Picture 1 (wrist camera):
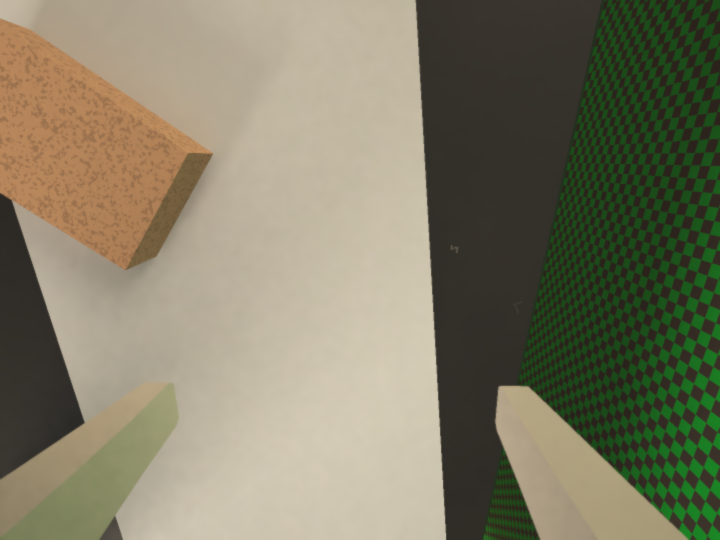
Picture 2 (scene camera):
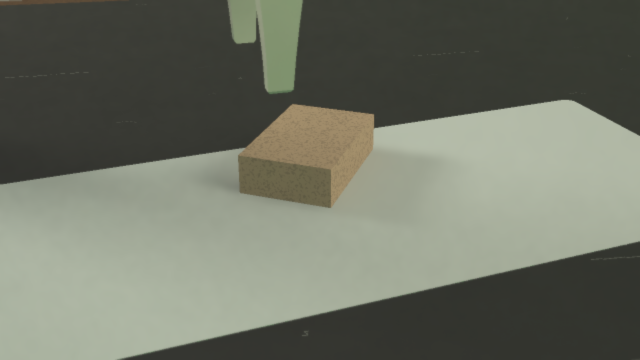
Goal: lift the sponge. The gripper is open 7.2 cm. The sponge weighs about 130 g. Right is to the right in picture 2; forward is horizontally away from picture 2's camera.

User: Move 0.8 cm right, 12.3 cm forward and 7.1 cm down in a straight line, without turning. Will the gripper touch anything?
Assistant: No.
